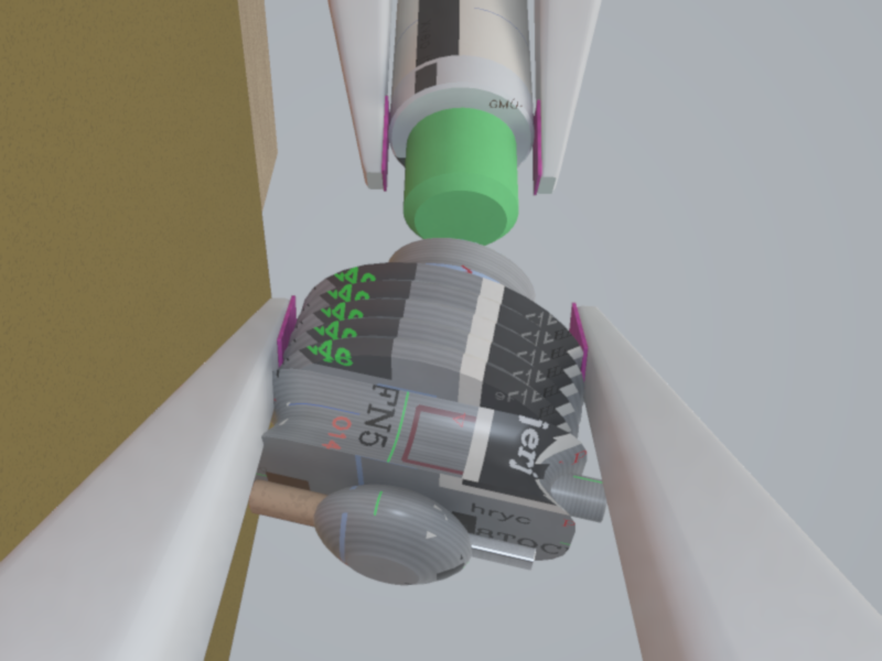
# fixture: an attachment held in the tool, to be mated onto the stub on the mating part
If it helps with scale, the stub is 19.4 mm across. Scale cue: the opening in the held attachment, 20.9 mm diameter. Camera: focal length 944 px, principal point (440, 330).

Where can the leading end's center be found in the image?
(460, 286)
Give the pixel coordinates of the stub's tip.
(460, 221)
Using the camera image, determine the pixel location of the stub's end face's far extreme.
(460, 250)
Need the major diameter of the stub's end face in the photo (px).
92 px
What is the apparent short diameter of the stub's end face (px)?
60 px
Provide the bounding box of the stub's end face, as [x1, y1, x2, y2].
[414, 190, 506, 250]
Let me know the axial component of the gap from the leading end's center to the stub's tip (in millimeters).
13.8 mm
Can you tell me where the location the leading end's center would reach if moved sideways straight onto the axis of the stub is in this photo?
(460, 289)
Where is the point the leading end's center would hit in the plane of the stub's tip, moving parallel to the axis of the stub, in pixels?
(460, 219)
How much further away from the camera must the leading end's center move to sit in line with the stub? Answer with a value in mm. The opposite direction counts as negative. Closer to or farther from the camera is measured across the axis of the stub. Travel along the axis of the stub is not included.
+0.7
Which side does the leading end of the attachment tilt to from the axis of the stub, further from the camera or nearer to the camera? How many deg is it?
0 degrees
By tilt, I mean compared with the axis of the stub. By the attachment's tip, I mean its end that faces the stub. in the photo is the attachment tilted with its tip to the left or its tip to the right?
right
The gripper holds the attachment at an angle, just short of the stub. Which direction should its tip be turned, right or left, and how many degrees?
Left, 12 degrees
